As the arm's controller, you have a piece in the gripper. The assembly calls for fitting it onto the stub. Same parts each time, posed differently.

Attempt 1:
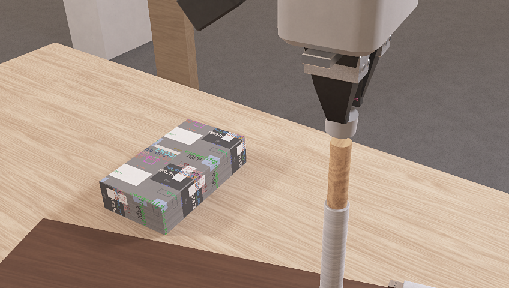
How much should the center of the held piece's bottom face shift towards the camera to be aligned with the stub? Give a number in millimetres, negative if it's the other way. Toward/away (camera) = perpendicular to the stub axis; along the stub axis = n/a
-2.9
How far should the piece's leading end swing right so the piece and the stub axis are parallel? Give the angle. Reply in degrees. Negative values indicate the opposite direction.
+4
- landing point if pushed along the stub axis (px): (339, 143)
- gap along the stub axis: 11.3 mm

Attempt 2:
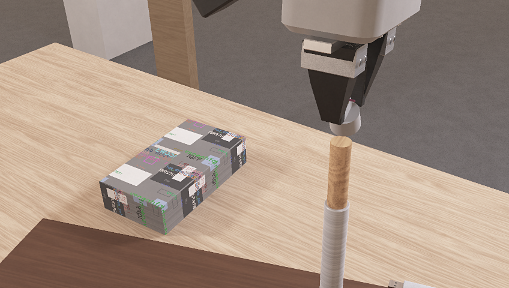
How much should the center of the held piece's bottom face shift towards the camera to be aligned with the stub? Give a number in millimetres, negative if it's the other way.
+4.5
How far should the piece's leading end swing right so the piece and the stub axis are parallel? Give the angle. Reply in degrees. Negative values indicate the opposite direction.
-6
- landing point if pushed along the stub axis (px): (344, 138)
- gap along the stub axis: 11.0 mm

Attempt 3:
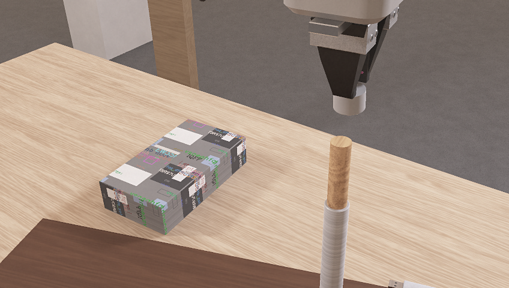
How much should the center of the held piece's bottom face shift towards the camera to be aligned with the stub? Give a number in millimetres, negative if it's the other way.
-1.5
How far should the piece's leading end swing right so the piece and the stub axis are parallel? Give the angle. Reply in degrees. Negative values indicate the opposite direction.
-3
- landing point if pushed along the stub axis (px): (346, 143)
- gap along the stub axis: 28.3 mm

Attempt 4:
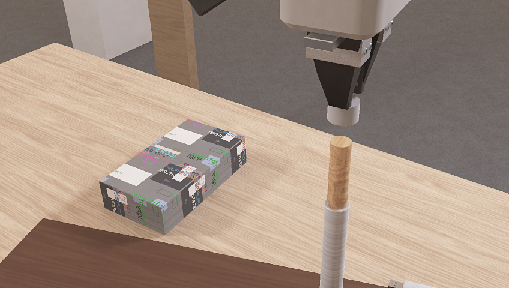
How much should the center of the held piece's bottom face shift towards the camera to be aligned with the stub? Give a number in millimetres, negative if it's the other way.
0.0
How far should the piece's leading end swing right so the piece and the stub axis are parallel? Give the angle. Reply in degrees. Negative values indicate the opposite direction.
0
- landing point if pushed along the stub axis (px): (341, 141)
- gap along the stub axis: 18.4 mm

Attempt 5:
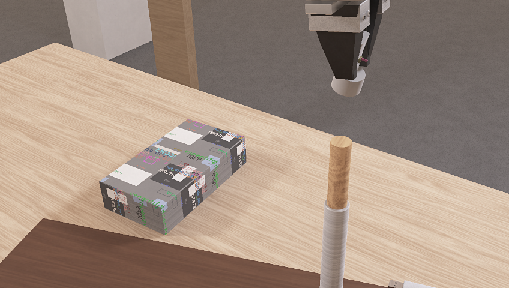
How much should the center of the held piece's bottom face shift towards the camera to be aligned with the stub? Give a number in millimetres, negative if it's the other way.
+30.7
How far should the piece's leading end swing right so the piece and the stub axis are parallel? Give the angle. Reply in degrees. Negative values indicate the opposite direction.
+11
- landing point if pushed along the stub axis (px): (343, 119)
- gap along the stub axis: 26.5 mm

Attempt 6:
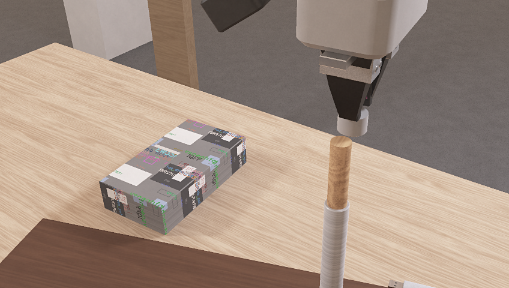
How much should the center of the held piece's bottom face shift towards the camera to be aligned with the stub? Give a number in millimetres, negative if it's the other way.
+15.1
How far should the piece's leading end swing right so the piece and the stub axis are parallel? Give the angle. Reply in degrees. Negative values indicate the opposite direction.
0
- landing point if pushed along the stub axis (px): (351, 131)
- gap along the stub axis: 1.4 mm

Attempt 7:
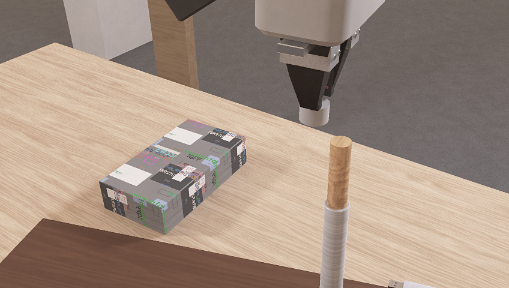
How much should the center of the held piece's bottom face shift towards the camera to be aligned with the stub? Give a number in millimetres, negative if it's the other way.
+17.9
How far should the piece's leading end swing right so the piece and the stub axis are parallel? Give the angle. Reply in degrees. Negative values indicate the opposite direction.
+2
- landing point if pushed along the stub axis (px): (313, 126)
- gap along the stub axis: 6.3 mm
